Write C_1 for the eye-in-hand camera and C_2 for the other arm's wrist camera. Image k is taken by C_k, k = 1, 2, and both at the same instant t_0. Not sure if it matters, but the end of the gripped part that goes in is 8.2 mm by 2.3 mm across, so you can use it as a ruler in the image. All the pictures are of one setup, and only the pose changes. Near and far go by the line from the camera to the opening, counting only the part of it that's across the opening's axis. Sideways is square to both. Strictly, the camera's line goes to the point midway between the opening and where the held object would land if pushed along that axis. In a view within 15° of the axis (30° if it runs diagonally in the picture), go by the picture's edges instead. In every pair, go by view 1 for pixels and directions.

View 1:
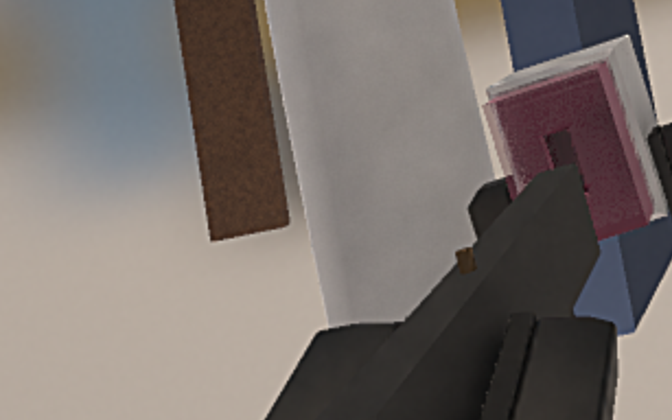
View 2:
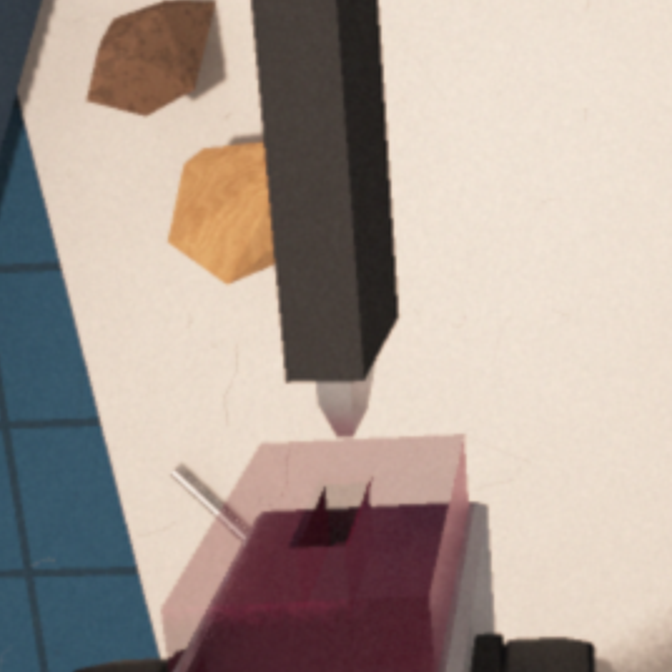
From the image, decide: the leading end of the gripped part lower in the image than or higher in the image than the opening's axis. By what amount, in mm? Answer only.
Lower, 2 mm
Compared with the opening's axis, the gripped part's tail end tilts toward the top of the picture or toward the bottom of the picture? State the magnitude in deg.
0°

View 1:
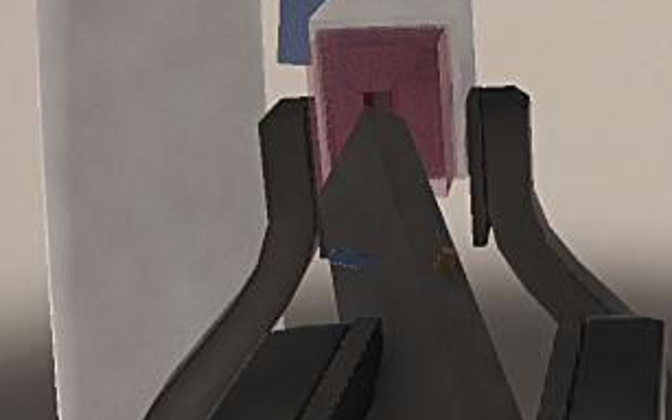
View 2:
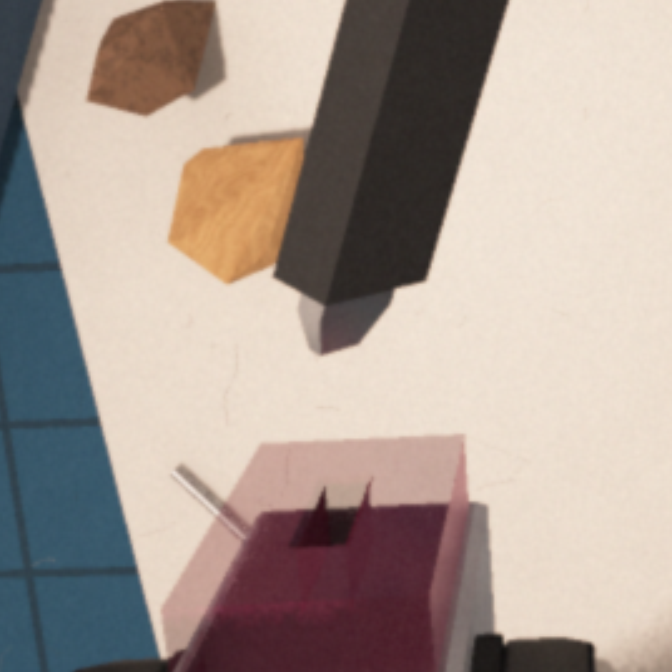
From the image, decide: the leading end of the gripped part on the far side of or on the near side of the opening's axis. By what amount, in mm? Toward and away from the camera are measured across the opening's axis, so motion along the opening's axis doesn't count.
Near side, 4 mm
